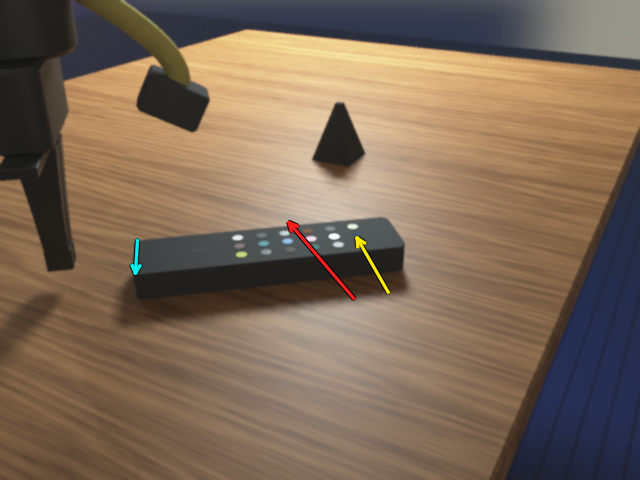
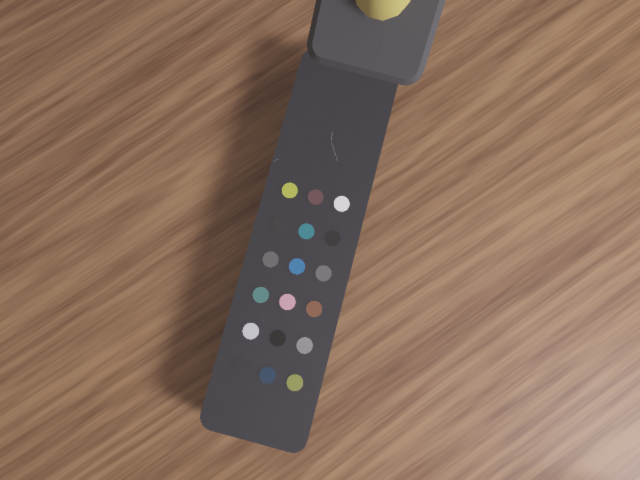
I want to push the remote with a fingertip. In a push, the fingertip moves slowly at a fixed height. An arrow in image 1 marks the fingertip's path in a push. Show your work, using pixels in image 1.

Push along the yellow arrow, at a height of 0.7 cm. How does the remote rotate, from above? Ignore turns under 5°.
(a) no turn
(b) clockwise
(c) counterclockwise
Center of mass: [270, 255]
Path: [388, 292] to [357, 238]
Looking along the push, its line passes 6.4 cm right of the center of mass.
Pushing on the right turns it counterclockwise.
Answer: c
